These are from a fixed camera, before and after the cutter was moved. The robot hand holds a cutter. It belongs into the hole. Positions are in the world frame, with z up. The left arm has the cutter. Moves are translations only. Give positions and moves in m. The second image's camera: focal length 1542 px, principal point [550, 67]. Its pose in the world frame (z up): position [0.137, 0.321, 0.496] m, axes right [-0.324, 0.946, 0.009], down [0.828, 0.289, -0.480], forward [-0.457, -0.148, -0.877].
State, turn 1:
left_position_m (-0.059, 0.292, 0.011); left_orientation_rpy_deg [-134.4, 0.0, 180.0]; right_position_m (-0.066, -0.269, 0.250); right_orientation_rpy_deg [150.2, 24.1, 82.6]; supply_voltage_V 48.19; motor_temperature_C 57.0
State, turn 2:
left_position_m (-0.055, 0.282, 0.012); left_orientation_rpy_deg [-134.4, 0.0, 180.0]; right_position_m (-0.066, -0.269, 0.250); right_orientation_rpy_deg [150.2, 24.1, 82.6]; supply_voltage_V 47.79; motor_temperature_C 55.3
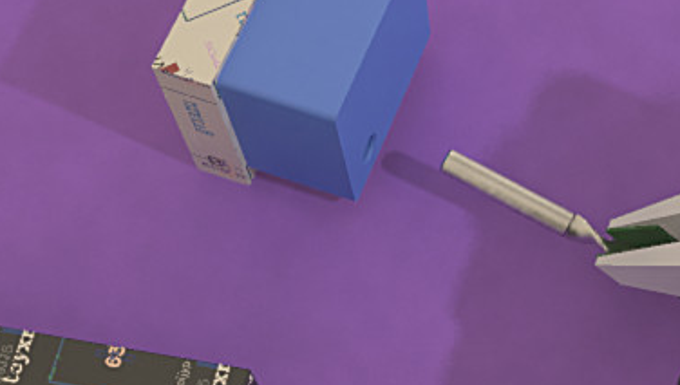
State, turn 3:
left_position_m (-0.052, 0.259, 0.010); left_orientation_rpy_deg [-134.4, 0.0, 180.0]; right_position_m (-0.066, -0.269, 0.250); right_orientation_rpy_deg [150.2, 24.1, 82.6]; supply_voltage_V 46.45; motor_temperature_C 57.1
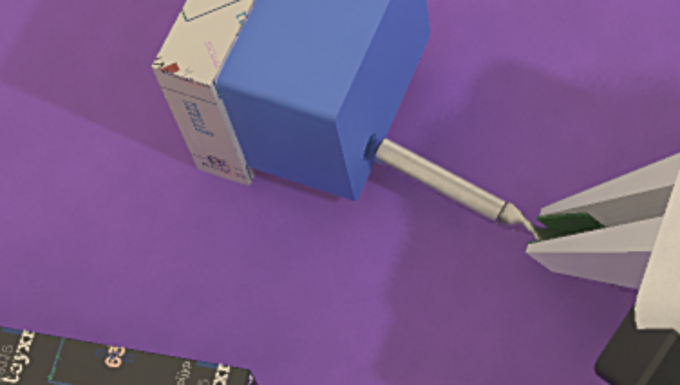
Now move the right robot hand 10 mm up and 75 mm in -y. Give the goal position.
(-0.066, -0.344, 0.260)
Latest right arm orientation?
[150.2, 24.1, 82.6]
